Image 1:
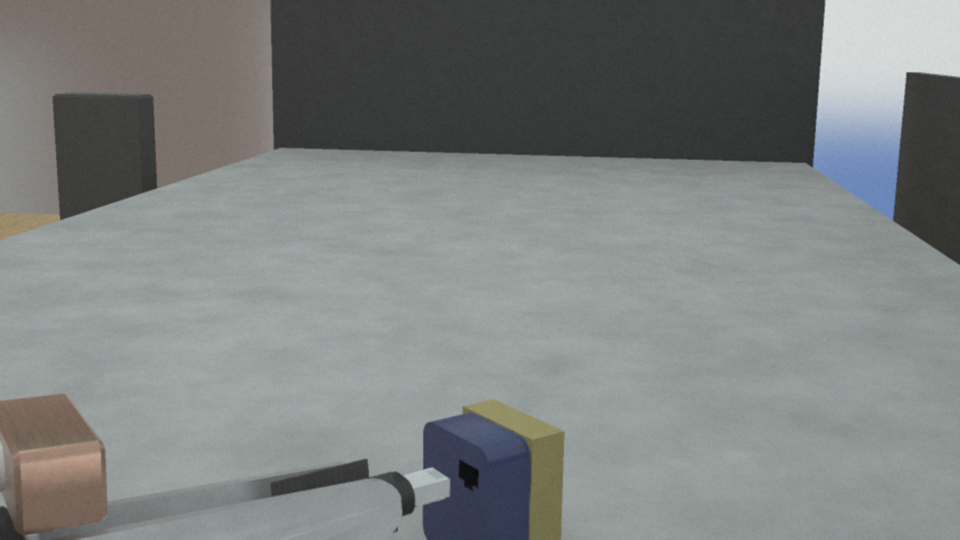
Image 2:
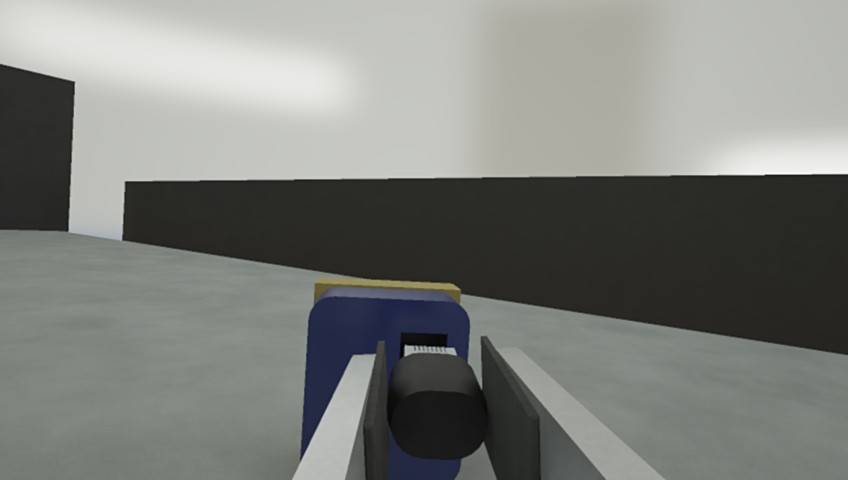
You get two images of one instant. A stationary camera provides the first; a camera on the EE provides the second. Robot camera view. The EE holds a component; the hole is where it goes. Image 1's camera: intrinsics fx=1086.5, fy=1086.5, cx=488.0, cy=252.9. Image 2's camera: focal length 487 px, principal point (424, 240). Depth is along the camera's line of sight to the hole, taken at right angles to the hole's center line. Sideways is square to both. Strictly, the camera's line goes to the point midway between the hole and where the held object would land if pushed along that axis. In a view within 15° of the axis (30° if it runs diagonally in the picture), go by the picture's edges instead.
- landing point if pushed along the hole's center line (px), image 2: (422, 347)
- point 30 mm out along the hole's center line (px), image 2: (441, 385)
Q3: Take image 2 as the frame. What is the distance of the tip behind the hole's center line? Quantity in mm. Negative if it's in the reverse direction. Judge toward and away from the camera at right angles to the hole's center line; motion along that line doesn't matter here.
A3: +0.1
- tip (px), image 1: (441, 481)
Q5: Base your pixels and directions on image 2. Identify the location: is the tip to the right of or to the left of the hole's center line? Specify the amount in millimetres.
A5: 0.3 mm left
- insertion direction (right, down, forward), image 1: [0.80, -0.10, 0.59]
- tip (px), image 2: (428, 360)
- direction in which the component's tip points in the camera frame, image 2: [-0.04, -0.07, 1.00]
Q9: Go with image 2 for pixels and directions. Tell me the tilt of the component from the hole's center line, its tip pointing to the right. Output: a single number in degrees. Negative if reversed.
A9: +5
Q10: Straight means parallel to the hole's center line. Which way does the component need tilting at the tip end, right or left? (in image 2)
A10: Left
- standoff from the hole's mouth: 11.6 mm
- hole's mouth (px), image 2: (423, 346)
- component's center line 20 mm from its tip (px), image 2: (434, 392)
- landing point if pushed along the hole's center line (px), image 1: (468, 474)
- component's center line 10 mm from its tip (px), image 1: (416, 488)
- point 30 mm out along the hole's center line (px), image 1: (397, 493)
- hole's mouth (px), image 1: (468, 473)
